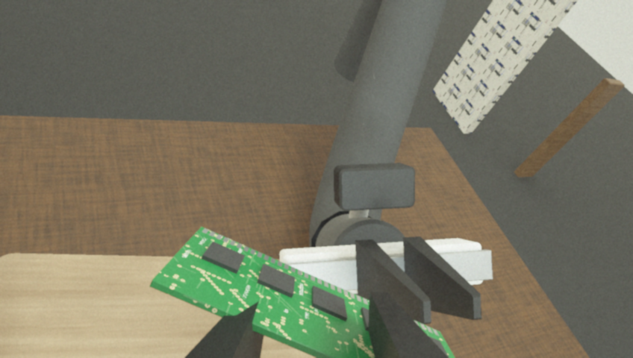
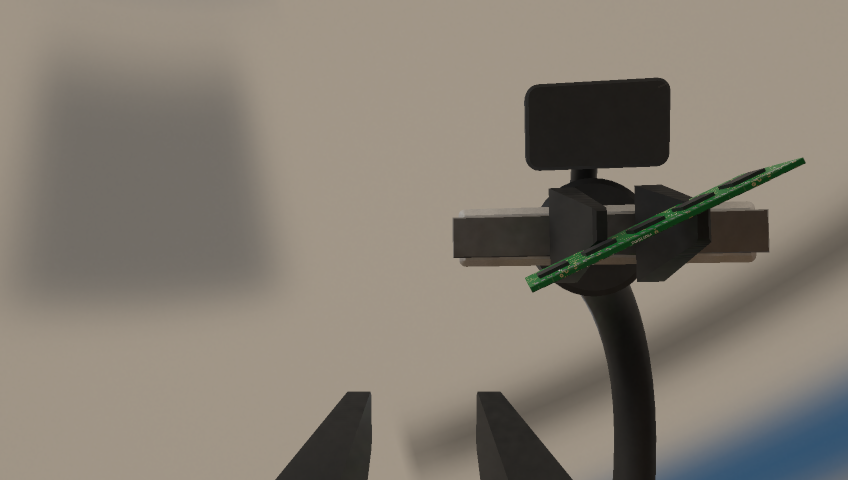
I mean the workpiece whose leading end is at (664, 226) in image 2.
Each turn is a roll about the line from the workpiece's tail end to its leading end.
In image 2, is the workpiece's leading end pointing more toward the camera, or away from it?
Toward
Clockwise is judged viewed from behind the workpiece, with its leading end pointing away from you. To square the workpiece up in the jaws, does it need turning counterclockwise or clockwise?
Counterclockwise
